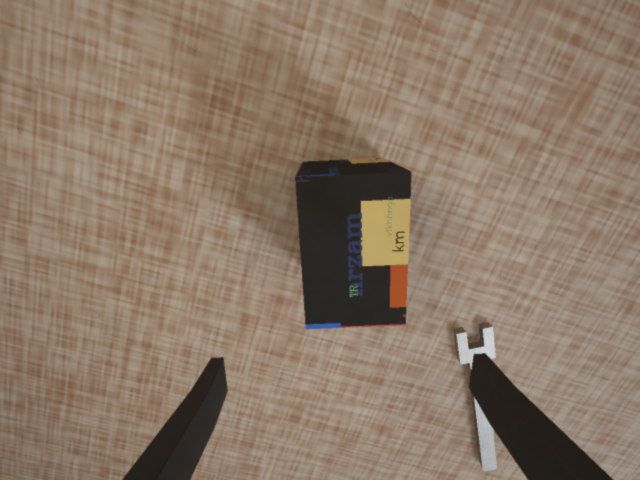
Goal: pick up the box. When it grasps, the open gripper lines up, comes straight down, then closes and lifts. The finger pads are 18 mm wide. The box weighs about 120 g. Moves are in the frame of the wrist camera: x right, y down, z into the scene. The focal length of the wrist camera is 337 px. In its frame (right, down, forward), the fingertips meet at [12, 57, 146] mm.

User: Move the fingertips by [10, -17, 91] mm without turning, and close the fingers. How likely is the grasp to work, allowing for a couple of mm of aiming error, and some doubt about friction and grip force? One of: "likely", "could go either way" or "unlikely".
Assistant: likely
